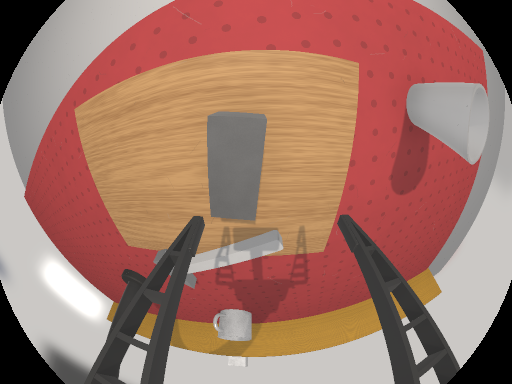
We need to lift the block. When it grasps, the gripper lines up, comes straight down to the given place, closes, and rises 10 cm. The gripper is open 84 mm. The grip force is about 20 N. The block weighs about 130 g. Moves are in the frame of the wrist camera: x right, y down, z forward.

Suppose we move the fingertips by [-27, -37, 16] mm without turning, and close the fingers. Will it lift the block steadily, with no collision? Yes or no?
No

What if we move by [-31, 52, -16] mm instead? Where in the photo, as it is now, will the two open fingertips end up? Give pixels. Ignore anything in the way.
[160, 298] and [291, 308]

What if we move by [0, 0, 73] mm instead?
[225, 208] and [306, 208]
